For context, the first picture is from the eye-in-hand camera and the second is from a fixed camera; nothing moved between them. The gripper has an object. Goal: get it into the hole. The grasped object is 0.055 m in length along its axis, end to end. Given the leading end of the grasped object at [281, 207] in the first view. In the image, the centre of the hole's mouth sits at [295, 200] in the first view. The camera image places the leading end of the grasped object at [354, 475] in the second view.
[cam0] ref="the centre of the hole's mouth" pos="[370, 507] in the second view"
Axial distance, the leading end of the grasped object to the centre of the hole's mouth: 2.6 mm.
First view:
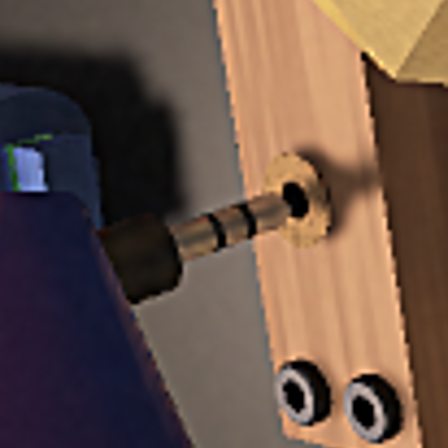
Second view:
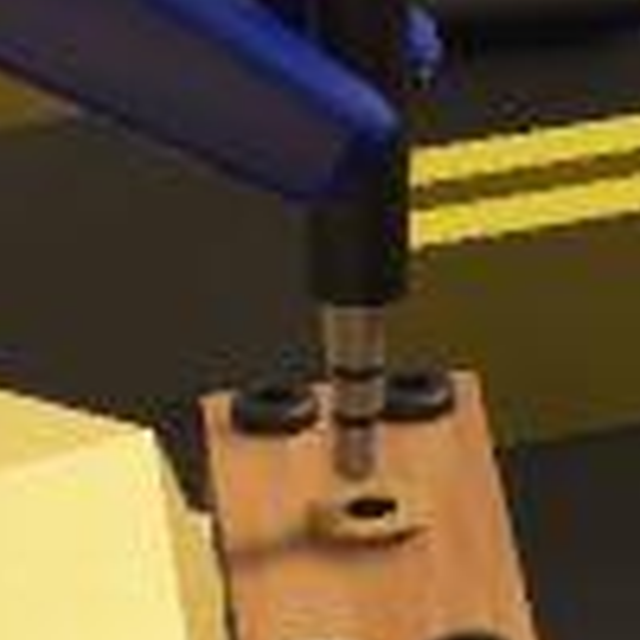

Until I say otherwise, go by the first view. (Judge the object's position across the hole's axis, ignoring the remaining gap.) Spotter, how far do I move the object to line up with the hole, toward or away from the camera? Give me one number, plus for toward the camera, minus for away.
-1.0 mm

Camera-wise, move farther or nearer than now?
Farther

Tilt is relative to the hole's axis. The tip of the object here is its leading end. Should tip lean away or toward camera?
away

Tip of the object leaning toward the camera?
Yes
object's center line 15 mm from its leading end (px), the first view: [149, 255]
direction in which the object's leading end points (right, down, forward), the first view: [0.87, -0.26, 0.42]
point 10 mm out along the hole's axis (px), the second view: [363, 379]
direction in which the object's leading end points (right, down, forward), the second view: [-0.04, 0.96, 0.26]
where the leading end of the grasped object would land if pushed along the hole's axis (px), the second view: [356, 509]
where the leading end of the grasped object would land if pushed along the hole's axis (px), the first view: [302, 200]

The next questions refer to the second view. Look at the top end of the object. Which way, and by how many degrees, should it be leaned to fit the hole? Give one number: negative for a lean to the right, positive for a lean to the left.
+4°

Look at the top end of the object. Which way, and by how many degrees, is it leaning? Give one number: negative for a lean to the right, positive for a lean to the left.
-4°
